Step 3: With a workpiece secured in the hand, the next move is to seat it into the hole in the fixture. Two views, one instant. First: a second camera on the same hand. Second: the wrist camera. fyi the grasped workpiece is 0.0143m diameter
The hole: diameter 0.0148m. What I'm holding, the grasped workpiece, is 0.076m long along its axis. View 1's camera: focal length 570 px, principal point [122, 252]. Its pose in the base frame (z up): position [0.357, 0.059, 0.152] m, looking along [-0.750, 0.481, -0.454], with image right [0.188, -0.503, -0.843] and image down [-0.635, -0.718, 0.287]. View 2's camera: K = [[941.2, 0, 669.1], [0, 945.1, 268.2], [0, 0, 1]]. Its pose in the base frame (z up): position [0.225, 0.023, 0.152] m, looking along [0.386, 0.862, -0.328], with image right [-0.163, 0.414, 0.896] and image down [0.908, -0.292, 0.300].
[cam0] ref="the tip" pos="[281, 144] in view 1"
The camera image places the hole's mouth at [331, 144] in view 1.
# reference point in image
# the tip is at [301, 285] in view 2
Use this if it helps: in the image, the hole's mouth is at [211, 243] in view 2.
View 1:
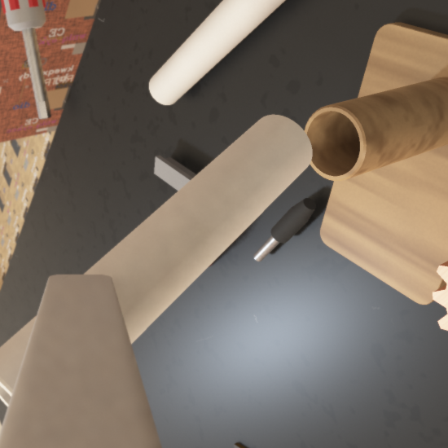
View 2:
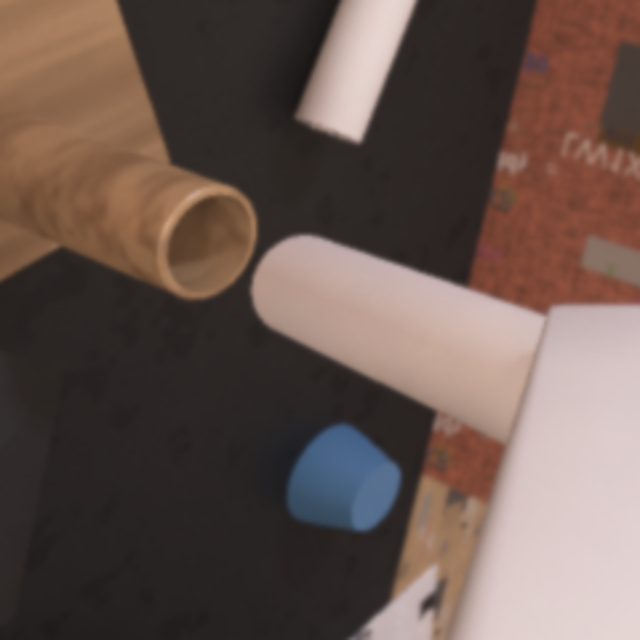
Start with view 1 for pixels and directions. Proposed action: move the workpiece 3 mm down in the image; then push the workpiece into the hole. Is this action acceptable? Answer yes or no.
No. Tilt the workpiece's rear end 21° up in the image and 2° farther from the camera, pivoting on its tip. Then make that move, and push it straight in.
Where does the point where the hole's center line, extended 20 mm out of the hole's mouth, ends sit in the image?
[267, 163]
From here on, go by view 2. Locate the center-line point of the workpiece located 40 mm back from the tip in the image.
[474, 357]
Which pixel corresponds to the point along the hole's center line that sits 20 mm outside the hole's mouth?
[318, 286]
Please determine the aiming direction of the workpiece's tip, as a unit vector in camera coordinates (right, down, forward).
[-0.75, -0.20, 0.64]
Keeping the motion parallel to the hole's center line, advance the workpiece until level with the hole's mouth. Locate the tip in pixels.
[222, 253]
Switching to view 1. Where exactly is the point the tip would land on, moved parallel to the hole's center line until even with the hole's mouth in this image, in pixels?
[330, 131]
